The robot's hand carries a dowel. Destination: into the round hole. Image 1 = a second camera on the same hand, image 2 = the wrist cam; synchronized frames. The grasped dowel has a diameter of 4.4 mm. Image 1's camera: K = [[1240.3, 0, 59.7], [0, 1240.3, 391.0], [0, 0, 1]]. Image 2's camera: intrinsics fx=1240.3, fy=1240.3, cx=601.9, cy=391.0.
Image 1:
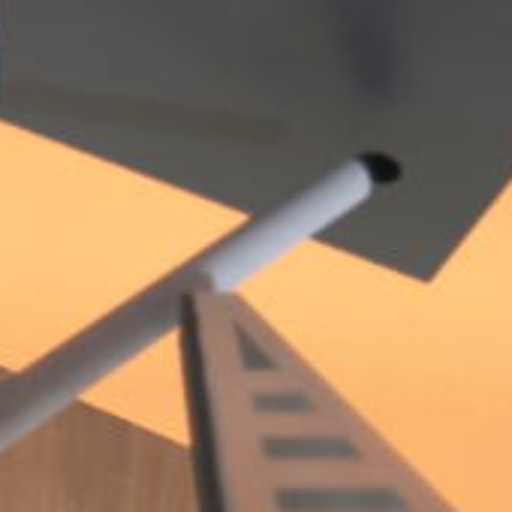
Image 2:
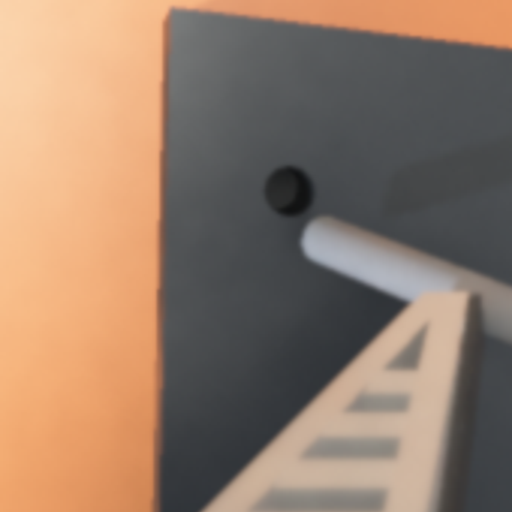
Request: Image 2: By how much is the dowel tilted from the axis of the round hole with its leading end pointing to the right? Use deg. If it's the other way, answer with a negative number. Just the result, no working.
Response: -27.5
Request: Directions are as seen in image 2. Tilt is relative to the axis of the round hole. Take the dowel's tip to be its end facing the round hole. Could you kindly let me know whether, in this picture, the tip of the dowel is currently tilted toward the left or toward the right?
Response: The tip is tilted toward the left.
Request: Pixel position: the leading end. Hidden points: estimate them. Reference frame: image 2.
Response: [319, 237]
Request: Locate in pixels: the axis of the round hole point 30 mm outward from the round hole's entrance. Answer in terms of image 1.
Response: [284, 439]
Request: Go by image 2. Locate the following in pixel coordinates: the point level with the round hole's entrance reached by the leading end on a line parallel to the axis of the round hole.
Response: [312, 234]
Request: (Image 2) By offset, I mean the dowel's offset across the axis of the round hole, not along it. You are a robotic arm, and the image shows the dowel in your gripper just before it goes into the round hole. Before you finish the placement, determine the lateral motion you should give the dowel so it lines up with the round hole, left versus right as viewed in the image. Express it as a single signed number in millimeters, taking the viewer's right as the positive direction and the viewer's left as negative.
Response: -1.9 mm
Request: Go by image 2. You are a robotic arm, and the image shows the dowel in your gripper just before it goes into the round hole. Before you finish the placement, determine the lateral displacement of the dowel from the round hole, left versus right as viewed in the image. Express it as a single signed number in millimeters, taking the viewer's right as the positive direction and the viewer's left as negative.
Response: +1.9 mm
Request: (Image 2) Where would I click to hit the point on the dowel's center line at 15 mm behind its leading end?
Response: [423, 279]
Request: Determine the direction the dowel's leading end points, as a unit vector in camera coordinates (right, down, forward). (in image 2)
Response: [-0.74, -0.32, 0.59]
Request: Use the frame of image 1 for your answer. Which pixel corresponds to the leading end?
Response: [353, 176]
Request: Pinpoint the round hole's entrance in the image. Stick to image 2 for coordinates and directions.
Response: [290, 191]
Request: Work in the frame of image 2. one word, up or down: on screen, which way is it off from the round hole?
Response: down
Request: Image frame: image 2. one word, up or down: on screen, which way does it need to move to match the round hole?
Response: up
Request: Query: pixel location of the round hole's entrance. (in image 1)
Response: [376, 168]
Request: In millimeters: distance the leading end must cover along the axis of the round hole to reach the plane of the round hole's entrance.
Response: 4.8 mm
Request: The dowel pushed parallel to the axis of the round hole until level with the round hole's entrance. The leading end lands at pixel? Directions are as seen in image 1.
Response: [367, 136]
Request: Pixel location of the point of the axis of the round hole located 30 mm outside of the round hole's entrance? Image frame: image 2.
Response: [342, 209]
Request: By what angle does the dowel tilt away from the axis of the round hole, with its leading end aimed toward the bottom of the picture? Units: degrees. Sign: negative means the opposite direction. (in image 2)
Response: -11.0
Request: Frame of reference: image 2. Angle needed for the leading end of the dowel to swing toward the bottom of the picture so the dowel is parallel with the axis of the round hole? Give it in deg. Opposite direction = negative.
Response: +11.0
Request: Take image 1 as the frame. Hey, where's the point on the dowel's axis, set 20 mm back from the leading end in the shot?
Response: [202, 279]
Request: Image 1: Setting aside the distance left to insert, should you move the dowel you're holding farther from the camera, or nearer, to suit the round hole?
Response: Farther
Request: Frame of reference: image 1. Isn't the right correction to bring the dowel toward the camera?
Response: No
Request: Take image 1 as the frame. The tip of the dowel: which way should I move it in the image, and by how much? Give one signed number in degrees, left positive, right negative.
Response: 27.1°
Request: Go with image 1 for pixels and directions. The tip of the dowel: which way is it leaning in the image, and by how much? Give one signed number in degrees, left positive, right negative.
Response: -27.1°
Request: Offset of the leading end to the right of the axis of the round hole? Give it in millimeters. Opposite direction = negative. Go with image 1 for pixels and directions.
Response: -1.8
